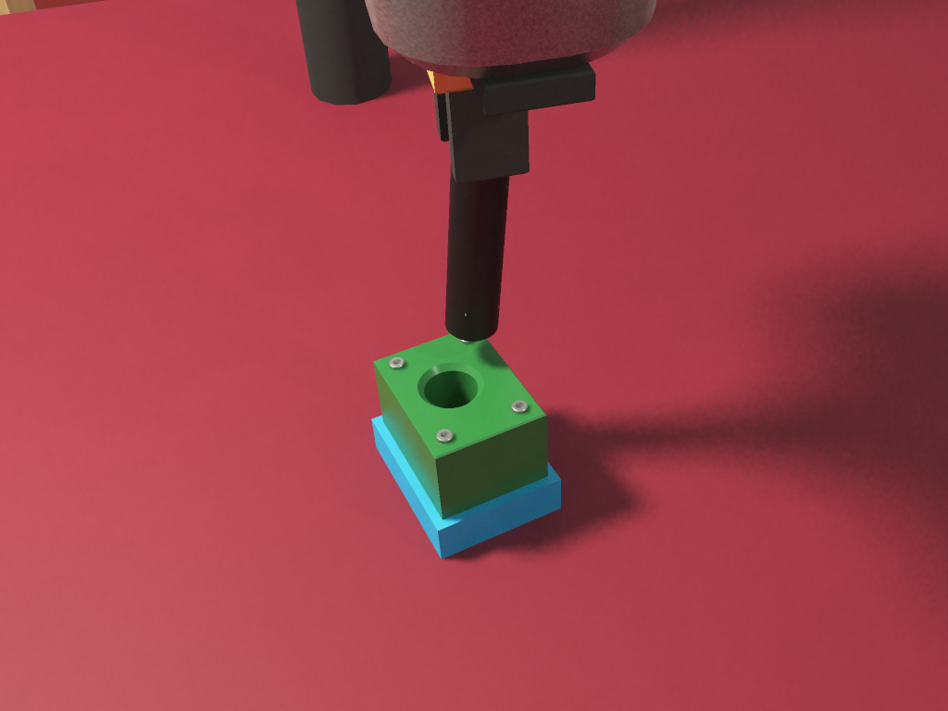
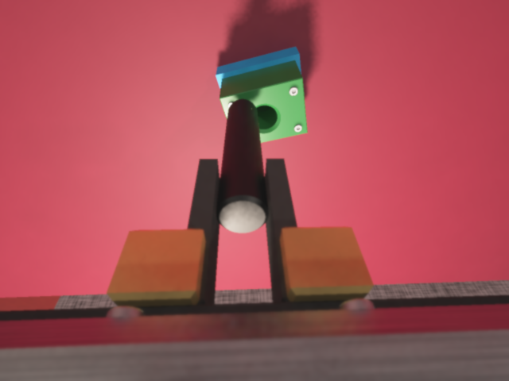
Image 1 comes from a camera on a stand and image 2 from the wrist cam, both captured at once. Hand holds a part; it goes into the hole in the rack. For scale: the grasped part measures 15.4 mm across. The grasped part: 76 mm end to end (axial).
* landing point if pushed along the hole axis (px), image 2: (242, 104)
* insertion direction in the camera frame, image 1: [0.06, 0.75, 0.66]
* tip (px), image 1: (471, 327)
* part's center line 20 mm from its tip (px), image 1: (474, 271)
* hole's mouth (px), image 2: (264, 119)
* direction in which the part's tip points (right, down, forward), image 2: [-0.04, -0.64, 0.77]
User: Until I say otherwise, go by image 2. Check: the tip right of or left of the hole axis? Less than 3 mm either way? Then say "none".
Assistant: left
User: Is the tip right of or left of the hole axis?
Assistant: left
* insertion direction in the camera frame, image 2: [-0.04, -0.72, 0.70]
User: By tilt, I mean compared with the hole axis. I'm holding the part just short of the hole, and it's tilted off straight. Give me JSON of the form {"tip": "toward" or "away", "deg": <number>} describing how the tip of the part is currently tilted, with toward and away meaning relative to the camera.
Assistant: {"tip": "away", "deg": 6}
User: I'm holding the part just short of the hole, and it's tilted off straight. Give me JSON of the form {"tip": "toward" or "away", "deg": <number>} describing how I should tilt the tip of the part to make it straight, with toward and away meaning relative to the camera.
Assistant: {"tip": "toward", "deg": 6}
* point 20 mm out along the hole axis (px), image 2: (266, 139)
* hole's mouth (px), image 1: (450, 384)
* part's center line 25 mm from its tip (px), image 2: (242, 135)
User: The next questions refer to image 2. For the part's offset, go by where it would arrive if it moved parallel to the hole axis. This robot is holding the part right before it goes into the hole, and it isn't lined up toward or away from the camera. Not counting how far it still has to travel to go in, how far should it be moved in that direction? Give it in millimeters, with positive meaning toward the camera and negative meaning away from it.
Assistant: -10.2 mm
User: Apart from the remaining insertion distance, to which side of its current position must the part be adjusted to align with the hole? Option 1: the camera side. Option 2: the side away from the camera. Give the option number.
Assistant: 2
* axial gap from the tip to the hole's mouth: 9.4 mm
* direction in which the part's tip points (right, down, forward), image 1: [-0.04, 0.77, 0.64]
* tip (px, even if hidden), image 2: (242, 112)
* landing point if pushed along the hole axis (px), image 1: (473, 351)
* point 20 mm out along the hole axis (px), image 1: (445, 331)
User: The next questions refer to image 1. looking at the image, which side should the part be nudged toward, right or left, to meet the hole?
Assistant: left
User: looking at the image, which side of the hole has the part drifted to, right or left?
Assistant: right
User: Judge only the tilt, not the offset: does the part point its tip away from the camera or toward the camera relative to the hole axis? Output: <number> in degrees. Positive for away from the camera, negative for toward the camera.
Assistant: -1
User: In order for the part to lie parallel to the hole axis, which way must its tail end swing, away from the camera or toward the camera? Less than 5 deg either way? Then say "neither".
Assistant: neither
